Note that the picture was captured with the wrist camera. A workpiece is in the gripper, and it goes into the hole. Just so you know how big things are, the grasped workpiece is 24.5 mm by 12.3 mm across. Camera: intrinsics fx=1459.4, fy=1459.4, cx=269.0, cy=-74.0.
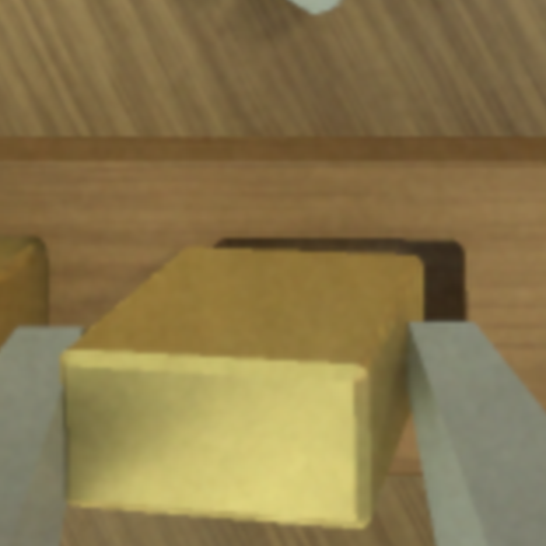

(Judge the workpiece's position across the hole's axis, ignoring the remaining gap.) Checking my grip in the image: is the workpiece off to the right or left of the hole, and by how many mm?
Left, 3 mm
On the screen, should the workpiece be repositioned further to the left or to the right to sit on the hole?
It should be repositioned further to the right.
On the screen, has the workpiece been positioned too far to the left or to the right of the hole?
It has been positioned too far to the left.
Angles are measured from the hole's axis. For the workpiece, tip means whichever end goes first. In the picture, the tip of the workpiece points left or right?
right
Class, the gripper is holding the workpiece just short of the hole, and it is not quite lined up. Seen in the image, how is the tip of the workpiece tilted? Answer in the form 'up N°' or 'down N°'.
up 3°
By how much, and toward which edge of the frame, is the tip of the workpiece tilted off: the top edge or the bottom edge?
3° toward the top edge
